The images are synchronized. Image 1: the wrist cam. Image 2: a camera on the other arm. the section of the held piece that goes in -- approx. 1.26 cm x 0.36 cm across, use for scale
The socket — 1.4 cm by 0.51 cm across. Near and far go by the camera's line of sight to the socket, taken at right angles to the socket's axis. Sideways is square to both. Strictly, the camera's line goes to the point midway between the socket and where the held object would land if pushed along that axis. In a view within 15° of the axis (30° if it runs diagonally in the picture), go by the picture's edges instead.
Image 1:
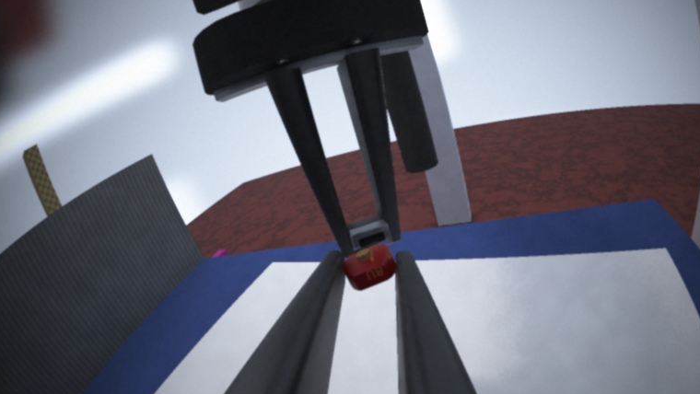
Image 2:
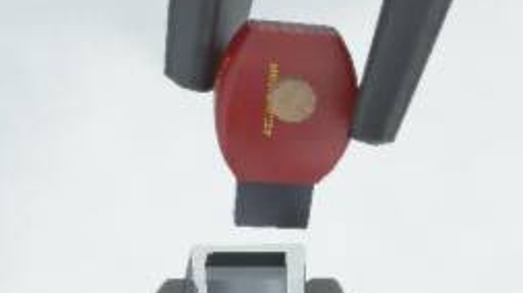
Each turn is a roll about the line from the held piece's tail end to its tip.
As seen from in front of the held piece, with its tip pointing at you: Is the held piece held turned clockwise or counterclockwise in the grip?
clockwise
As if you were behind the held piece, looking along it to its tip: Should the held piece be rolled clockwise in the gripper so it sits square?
yes
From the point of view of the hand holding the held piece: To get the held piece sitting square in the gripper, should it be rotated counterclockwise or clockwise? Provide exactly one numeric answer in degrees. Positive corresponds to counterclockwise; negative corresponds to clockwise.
-22
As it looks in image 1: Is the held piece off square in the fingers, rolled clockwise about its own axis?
no
